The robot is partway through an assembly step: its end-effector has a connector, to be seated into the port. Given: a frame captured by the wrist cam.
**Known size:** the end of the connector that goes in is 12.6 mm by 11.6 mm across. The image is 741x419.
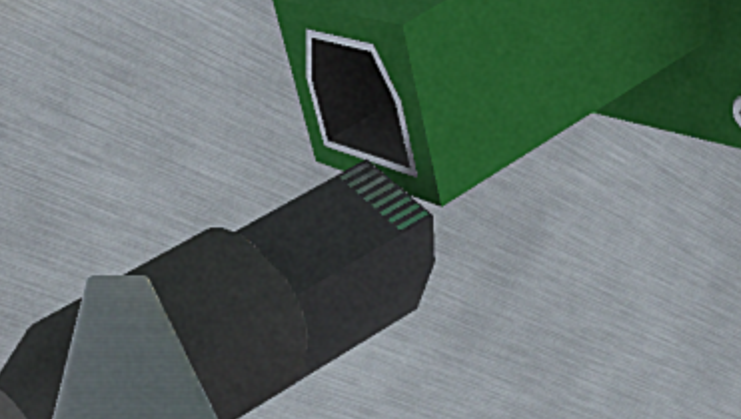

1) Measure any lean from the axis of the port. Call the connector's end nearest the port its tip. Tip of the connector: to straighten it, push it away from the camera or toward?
Toward
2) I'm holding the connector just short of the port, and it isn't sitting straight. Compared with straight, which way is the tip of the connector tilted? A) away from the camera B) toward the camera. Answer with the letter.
A
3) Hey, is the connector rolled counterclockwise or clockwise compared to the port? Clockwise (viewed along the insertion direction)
Clockwise
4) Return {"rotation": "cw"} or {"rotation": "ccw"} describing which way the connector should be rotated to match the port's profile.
{"rotation": "ccw"}
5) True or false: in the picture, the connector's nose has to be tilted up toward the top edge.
True
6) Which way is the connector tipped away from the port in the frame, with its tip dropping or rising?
dropping
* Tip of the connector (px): [387, 228]
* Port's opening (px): [354, 100]
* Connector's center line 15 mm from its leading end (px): [268, 296]
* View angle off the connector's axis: 54.3°
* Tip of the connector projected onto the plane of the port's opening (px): [415, 210]
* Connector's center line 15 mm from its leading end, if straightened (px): [262, 305]
